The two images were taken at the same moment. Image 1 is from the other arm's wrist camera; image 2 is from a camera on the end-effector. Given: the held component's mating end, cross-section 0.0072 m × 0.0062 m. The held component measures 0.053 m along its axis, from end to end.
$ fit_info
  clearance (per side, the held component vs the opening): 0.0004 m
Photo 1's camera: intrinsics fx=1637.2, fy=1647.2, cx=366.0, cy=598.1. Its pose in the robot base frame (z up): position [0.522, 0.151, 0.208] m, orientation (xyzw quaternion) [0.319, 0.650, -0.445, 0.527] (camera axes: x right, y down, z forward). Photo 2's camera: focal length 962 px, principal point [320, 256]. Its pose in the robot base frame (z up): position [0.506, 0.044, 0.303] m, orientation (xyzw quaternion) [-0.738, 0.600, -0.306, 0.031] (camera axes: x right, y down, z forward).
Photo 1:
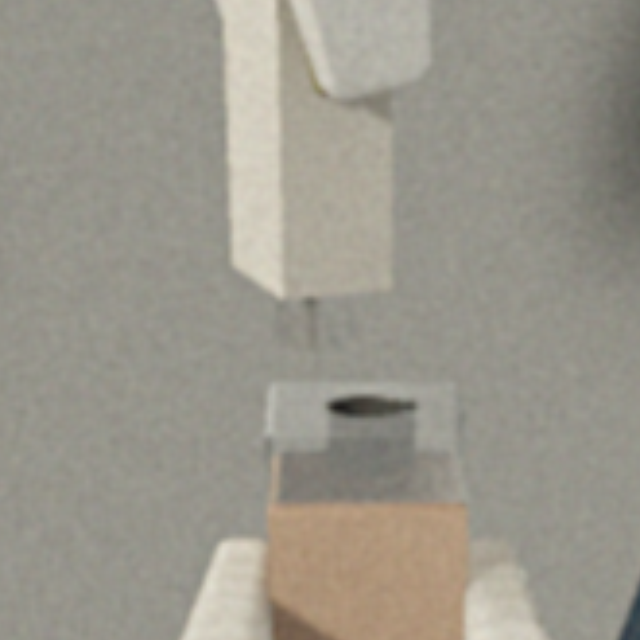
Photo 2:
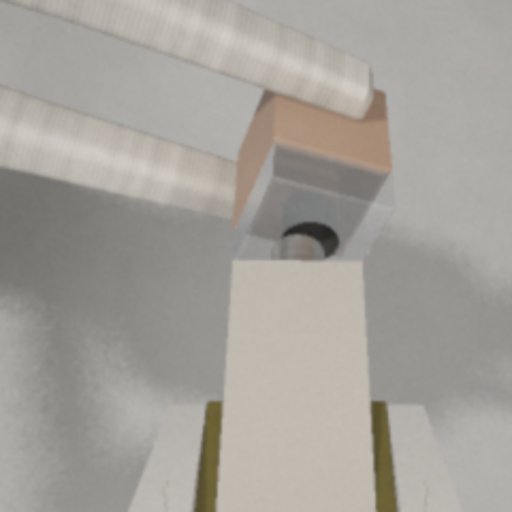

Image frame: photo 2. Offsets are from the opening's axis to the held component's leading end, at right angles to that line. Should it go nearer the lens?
No
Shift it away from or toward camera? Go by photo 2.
Away
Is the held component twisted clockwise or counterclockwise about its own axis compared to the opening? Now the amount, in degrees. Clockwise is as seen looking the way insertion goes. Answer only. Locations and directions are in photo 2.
counterclockwise, 19°
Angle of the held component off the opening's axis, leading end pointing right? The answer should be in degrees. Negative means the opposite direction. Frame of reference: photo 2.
0
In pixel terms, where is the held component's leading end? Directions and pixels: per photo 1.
[310, 340]
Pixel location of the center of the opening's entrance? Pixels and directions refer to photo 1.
[365, 405]
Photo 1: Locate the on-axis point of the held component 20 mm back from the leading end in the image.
[307, 104]
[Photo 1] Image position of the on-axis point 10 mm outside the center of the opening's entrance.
[365, 297]
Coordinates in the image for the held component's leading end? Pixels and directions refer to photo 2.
[297, 252]
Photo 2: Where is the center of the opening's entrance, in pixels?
[310, 242]
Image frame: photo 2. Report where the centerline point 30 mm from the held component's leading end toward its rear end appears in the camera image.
[296, 483]
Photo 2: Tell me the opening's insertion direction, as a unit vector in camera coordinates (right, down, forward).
[-0.01, -0.74, 0.67]
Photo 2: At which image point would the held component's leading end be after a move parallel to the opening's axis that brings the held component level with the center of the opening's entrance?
[297, 210]
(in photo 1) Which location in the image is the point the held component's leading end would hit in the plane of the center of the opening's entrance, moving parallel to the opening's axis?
[312, 417]
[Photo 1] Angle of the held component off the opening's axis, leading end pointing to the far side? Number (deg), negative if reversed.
0
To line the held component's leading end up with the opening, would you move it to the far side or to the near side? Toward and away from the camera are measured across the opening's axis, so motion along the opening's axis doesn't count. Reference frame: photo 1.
far side
